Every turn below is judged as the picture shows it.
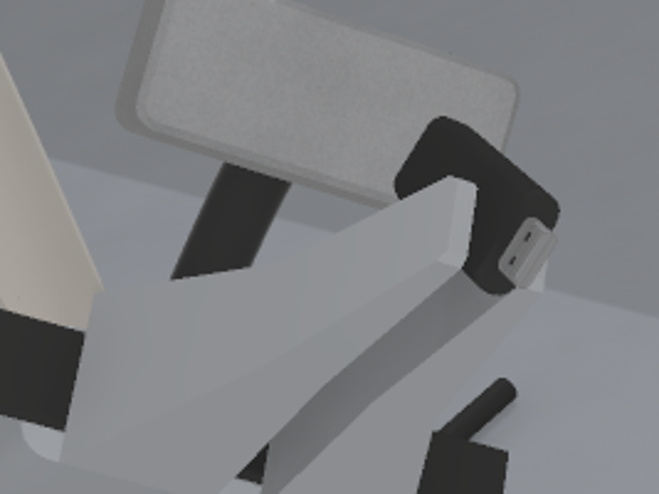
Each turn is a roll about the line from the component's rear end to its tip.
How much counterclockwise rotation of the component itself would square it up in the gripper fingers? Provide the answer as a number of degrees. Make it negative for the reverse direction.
12

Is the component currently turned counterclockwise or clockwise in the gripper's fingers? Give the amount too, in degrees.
clockwise, 12°

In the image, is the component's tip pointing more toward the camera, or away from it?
toward
